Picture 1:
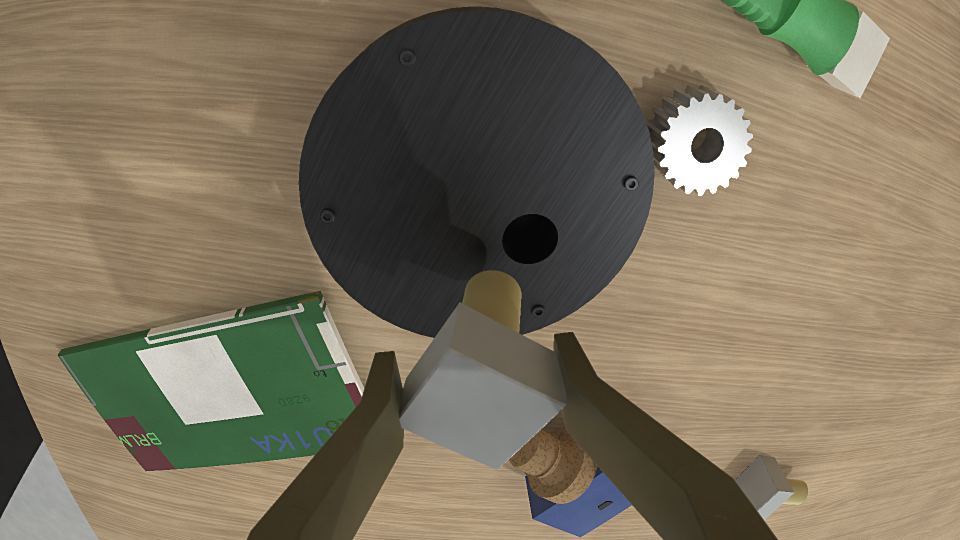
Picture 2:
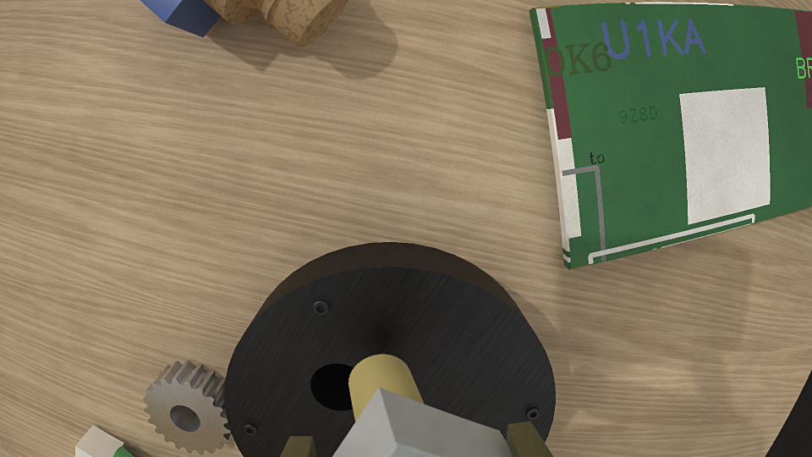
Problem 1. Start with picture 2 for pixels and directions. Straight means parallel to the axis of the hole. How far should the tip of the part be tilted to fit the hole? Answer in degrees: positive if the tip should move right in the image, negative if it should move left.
+10°

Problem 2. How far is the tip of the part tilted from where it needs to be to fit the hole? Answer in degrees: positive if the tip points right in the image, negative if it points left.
-10°

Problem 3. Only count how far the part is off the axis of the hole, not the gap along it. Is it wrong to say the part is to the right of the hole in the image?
No

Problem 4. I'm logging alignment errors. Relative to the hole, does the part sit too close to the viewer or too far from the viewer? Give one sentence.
It sits too close to the viewer.

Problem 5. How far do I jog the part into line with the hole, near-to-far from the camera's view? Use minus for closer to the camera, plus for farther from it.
+12.1 mm

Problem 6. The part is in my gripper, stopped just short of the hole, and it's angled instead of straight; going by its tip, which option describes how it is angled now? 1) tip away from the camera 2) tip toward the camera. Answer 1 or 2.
1

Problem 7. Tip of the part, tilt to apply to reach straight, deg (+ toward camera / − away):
2°
